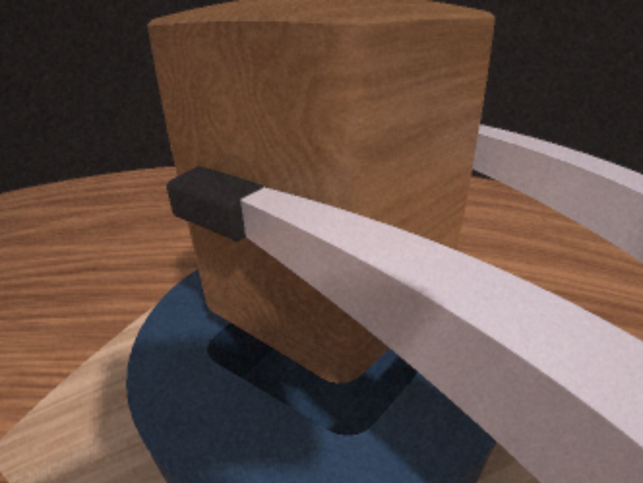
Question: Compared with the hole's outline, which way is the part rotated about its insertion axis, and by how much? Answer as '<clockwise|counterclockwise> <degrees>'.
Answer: clockwise 3.2
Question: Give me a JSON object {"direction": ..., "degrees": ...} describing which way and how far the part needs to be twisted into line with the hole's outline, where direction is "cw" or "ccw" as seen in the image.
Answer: {"direction": "ccw", "degrees": 3.2}
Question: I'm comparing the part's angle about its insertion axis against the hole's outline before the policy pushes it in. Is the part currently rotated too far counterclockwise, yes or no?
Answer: No.
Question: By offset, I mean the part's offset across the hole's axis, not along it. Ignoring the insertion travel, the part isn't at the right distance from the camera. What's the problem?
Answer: It's too far from the camera.
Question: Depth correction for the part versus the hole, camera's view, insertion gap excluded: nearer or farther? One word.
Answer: nearer
